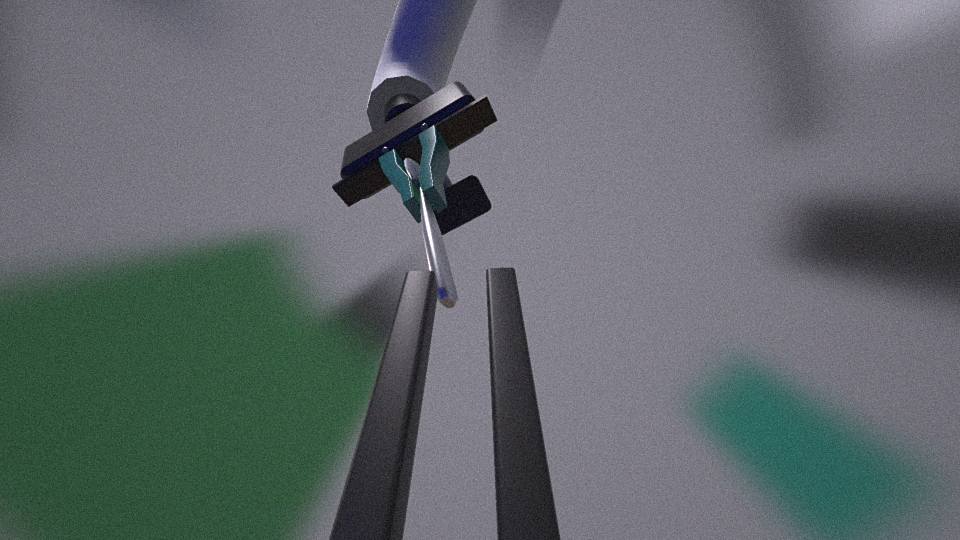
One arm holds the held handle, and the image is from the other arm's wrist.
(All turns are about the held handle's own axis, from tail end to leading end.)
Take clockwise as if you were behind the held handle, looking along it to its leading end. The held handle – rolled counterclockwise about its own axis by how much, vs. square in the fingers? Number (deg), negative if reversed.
-11

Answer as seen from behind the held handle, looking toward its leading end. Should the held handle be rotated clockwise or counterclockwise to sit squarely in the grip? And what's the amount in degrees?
Counterclockwise, 11°

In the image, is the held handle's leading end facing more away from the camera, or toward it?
Toward

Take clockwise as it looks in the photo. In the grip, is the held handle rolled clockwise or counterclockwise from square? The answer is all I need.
Counterclockwise
